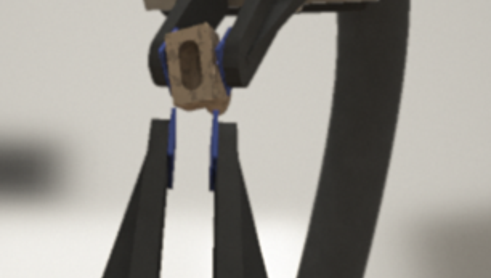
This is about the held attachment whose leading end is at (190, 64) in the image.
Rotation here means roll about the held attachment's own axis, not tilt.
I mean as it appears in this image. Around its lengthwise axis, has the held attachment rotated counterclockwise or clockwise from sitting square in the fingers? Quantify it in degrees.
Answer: Counterclockwise, 12.8°
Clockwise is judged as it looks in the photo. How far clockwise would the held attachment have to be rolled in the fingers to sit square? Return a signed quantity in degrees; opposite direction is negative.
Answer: +12.8
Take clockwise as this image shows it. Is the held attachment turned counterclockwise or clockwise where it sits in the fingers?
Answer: Counterclockwise
